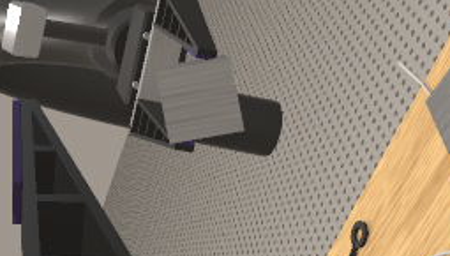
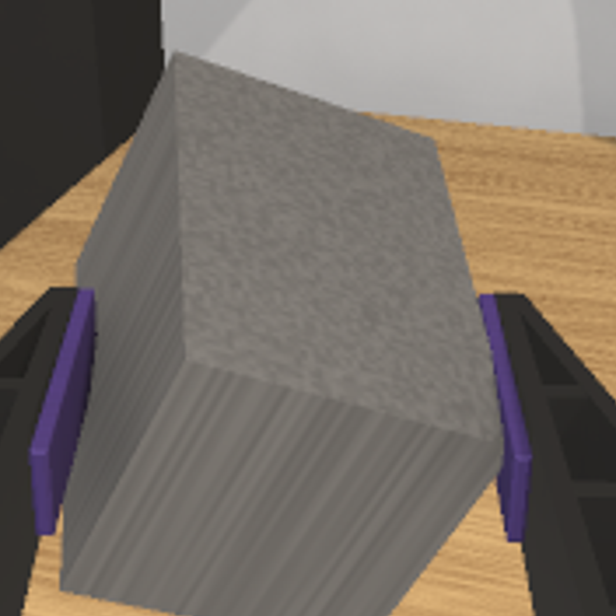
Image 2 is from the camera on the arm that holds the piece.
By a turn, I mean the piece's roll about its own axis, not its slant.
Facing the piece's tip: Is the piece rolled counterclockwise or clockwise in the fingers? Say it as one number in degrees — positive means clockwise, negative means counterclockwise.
-24
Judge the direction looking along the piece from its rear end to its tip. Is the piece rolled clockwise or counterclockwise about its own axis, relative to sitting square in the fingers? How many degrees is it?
Clockwise, 24 deg
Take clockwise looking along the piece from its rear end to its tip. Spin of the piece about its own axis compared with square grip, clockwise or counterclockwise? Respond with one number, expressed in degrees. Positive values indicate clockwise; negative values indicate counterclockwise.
24
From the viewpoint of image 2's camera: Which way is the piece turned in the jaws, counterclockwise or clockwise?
Clockwise
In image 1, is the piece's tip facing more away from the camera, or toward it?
Toward
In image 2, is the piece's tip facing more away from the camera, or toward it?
Away
